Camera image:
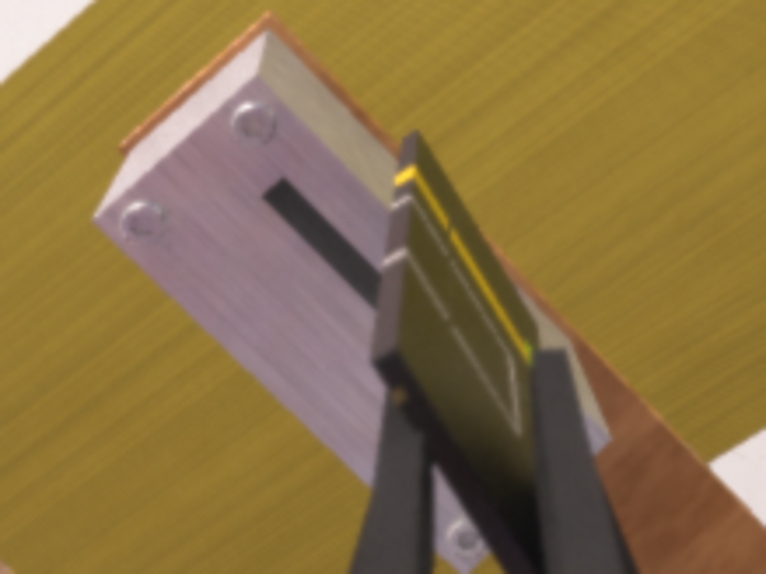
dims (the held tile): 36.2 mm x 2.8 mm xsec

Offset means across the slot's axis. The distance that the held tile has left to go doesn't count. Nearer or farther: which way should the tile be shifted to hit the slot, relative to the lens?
Farther

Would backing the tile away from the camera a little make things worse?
No

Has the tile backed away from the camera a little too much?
No

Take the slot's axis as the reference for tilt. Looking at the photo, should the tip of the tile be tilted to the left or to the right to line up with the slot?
To the left.

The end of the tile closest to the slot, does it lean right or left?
It leans right.

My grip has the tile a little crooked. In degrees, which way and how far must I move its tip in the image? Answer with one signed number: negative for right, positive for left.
5°

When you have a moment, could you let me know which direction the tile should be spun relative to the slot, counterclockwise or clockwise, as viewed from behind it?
Counterclockwise

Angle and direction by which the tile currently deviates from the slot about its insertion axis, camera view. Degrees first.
11° clockwise

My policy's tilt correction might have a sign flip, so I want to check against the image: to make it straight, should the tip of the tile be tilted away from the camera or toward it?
The tip should be tilted toward the camera.

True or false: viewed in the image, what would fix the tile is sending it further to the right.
False

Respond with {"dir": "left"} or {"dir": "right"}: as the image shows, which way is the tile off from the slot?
{"dir": "right"}

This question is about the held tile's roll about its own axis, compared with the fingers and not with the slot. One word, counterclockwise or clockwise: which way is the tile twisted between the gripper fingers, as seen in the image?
counterclockwise
